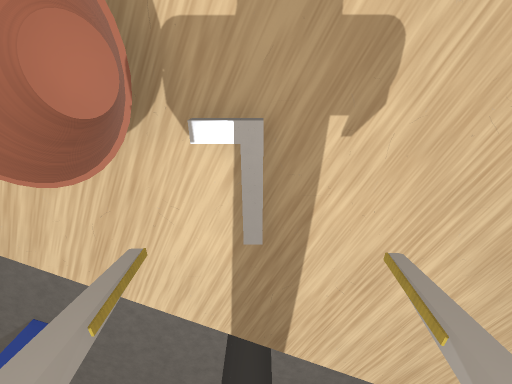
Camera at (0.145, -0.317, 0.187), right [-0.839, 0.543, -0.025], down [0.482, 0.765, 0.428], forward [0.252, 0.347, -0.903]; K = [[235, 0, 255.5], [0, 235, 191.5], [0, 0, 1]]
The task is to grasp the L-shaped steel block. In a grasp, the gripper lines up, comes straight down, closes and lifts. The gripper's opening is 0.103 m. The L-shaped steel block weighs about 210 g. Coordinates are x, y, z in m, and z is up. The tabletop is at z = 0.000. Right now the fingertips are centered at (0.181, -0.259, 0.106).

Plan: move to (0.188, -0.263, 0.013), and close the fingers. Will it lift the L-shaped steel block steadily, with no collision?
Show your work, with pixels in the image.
Open fingertips: (188, 175) and (318, 176)
Their height above the table: 0.013 m
Way in: clear.
Between the pads: nothing. They close 0.002 m short of it.
Answer: No.

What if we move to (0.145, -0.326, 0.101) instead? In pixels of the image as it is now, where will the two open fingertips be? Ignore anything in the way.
(87, 54) and (414, 54)

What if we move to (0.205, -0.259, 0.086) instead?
(132, 245) and (322, 248)

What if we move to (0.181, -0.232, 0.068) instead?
(205, 241) and (371, 244)

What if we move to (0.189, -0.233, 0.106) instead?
(172, 295) and (386, 300)

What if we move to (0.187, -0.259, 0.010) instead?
(194, 176) and (321, 178)

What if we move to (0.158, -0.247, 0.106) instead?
(204, 248) and (446, 252)
